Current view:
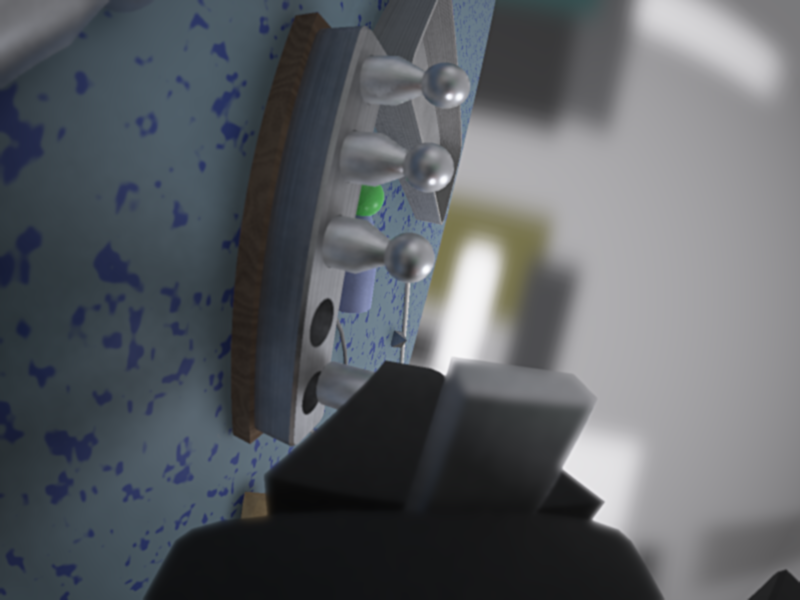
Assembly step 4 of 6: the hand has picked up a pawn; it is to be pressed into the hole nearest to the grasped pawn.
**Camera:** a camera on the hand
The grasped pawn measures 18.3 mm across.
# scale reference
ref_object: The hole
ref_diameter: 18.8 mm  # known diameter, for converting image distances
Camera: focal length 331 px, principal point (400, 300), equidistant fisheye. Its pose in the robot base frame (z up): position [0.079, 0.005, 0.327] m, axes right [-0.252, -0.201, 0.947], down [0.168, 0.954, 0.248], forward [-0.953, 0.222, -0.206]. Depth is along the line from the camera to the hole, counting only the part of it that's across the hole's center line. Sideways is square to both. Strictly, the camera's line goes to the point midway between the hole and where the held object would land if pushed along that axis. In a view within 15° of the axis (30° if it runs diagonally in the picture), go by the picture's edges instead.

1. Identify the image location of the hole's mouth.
(313, 393)
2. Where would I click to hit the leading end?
(327, 382)
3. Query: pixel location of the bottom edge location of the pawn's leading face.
(321, 403)
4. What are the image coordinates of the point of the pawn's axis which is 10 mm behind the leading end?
(349, 389)
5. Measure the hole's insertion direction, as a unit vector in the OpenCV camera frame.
[-0.95, -0.25, 0.21]
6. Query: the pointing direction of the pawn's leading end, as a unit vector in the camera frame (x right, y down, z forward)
[-0.94, -0.15, 0.31]
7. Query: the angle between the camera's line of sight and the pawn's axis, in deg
63
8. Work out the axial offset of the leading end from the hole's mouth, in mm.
3.6
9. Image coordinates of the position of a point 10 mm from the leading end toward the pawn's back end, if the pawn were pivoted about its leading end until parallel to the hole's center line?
(350, 390)
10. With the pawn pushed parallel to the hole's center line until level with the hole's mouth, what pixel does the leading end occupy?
(319, 380)
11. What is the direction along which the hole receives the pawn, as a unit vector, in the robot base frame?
[0.00, 0.00, -1.00]
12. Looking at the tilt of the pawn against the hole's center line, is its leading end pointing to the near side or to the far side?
Far side
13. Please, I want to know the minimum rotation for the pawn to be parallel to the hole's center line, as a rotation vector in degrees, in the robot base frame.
[-6, -5, 0]
